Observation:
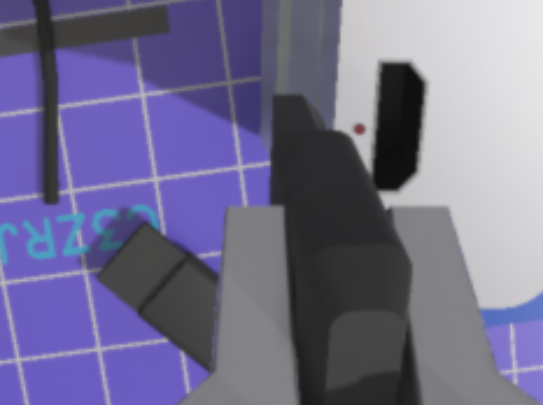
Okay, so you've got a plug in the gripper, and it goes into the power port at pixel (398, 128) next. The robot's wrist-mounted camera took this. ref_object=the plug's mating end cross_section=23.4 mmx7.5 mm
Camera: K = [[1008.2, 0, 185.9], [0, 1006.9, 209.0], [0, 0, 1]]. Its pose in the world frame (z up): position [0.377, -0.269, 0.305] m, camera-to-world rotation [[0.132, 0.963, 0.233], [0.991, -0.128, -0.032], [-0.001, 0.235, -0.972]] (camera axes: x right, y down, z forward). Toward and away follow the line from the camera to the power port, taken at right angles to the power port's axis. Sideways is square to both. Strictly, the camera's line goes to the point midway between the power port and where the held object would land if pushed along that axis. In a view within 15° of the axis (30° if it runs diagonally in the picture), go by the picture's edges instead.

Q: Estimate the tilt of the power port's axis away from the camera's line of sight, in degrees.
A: 24.0 degrees

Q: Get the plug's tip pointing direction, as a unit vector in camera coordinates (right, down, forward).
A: [-0.03, -0.44, 0.90]

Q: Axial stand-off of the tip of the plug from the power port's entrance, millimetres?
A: 19.8 mm

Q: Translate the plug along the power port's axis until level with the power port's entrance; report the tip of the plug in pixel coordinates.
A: (283, 120)

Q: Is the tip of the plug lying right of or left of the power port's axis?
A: left

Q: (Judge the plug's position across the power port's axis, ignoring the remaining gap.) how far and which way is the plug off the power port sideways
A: 17.8 mm left

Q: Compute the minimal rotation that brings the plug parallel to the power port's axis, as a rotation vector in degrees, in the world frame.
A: [2, -1, 0]

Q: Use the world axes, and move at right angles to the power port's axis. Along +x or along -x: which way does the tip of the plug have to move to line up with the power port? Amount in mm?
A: +x, 4.2 mm

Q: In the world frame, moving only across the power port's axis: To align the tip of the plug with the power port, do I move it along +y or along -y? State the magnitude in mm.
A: +y, 19.7 mm

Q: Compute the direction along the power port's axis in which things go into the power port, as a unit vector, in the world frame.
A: [-0.21, 0.03, -0.98]

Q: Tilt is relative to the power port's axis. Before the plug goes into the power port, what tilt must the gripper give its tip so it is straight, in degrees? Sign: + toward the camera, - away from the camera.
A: -1.5°

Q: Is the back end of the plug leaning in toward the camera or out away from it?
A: away

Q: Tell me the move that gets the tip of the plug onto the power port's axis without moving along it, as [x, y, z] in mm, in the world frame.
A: [4.2, 19.7, -0.4]

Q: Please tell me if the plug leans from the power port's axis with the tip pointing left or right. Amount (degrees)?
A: left, 1.5 degrees

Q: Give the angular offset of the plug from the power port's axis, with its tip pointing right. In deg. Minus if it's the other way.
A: -1.5

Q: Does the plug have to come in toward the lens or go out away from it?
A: out

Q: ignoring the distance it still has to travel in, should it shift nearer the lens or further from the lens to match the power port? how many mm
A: further from the lens, 9.4 mm

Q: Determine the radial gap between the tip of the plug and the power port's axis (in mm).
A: 20.2 mm
